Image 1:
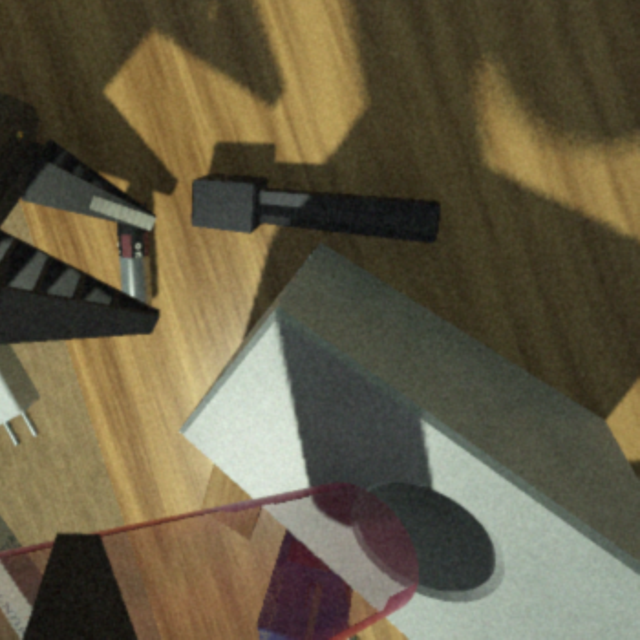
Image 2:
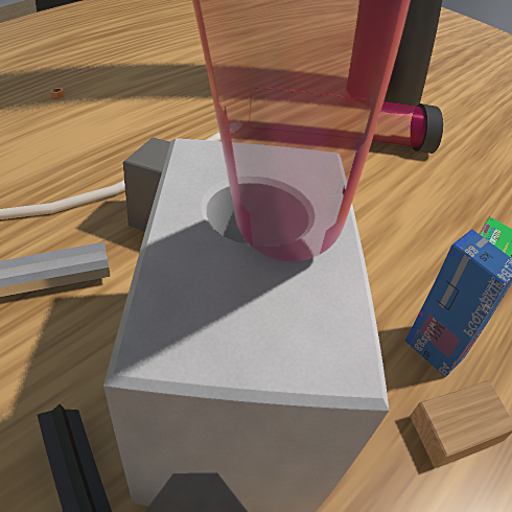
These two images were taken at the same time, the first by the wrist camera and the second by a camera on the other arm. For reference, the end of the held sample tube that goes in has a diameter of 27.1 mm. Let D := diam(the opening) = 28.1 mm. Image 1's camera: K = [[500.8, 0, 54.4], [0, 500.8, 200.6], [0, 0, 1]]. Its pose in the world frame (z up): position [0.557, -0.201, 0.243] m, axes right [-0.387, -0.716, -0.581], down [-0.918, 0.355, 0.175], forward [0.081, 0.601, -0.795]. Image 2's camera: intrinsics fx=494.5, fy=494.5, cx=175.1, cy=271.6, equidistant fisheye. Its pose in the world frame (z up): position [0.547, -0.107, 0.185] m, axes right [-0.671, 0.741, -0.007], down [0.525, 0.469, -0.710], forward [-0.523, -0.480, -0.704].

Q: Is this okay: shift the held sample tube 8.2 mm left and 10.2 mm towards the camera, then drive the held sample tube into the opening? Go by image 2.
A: No. That move goes the wrong way. Tilt the held sample tube's back end 4° right and 29° away from the camera, pivoting on its leading end. Shift the held sample tube 8.2 mm left and 10.2 mm away from the camera. Then push it straight in.
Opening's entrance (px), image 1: (422, 540)
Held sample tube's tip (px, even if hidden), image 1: (357, 543)
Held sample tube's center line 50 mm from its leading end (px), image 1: (235, 587)
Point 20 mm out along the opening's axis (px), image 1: (422, 606)
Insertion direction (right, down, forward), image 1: [0.58, -0.17, 0.79]
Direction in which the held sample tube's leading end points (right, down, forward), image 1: [0.81, 0.20, 0.55]
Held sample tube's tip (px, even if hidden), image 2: (290, 209)
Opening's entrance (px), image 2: (258, 208)
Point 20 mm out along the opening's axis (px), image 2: (265, 143)
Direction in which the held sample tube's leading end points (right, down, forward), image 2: [0.18, 0.30, 0.94]
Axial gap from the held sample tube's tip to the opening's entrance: 8.7 mm
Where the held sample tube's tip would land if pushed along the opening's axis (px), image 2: (285, 237)
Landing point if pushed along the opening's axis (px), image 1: (360, 519)
